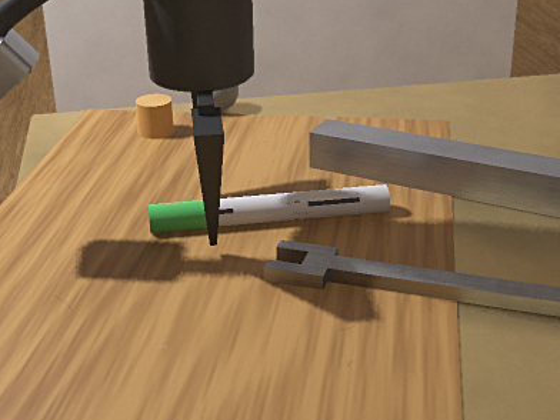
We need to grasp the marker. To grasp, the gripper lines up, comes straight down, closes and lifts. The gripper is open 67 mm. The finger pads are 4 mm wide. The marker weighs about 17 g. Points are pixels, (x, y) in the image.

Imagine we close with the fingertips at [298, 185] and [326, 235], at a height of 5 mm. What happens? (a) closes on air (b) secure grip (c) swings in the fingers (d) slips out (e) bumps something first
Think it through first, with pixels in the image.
Way in: clear.
The fingers overlap it by 11 mm from their tips.
Width at the pads: 15 mm
Once gripped, the pads press on it head-on.
Weight: about 17 g
Center of mass: [268, 208], 26 mm horizontally from the middle of where it's gripped
The pads can hold that.
Answer: b
